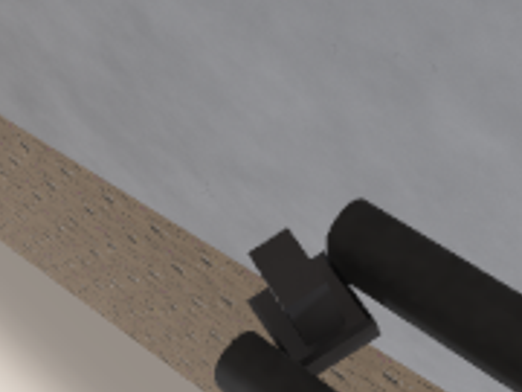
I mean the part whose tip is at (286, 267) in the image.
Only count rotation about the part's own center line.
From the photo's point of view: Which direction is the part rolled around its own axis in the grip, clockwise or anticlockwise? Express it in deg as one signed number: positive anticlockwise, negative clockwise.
-20
